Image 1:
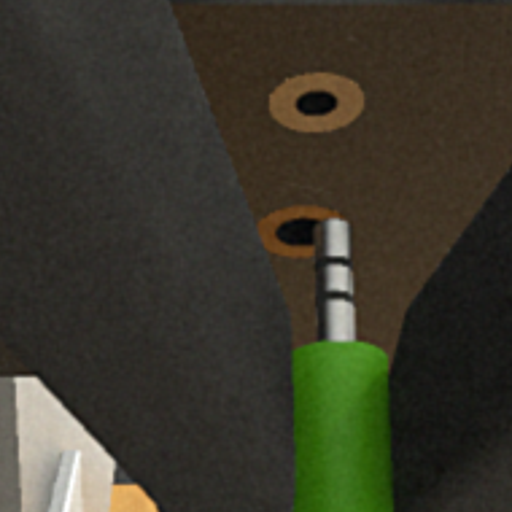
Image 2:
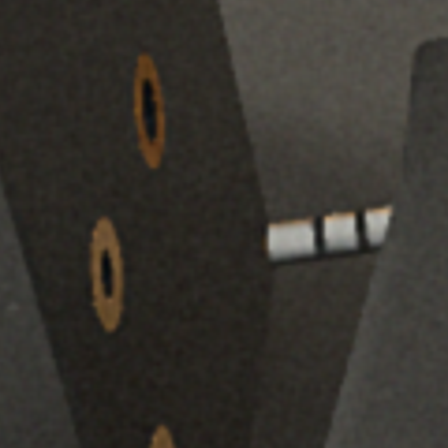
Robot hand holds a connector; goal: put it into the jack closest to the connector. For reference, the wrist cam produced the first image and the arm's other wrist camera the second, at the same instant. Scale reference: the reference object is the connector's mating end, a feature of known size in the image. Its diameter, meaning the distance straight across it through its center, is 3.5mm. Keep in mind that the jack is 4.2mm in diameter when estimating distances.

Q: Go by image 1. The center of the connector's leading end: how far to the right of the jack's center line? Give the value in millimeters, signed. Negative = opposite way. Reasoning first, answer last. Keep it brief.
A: Tip at [332, 223], jack at [316, 103]
Gap along the axis ≈ 13.7 mm
Pushed straight in, it lands at [328, 102]
Its miss has a component of 11.6 px to the right
Scale that way ≈ 10.32 px/mm
Offset = 11.6 / 10.32 = 1.1 mm
Answer: 1.1
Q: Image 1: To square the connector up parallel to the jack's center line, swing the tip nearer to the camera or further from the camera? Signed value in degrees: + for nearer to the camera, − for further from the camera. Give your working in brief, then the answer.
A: If it were straight, the connector would be seen about 58° from end-on
It's seen about 61° from end-on
Its tail end leans 61 - 58 = 3° further from the camera, so its tip points nearer to the camera
Answer: -3
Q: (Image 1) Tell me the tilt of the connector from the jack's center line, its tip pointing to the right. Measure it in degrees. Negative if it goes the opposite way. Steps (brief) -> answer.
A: Tip at [332, 223]
20 mm back along its center line: [337, 423]
If it were straight, that would be at [339, 417]
The difference has a component of 2.0 px to the left
At about 11.26 px/mm, that's 2.0 / 11.26 = 0.2 mm
Its tail end leans asin(0.2 / 20) = 1° that way, so its tip points to the right
Answer: 1
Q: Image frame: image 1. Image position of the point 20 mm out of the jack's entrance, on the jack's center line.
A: [322, 283]
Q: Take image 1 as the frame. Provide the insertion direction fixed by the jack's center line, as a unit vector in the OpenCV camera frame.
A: [0.00, -0.93, 0.37]
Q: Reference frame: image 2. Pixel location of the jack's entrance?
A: [106, 273]
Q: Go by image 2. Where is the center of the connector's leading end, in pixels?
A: [265, 246]
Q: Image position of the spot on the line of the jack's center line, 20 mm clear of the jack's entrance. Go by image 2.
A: [343, 249]
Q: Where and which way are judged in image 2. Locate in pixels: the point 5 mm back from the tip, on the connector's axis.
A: [325, 238]
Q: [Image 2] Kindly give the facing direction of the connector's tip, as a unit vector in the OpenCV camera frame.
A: [-0.99, 0.14, -0.01]
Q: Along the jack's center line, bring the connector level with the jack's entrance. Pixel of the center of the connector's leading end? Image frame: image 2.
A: [103, 263]
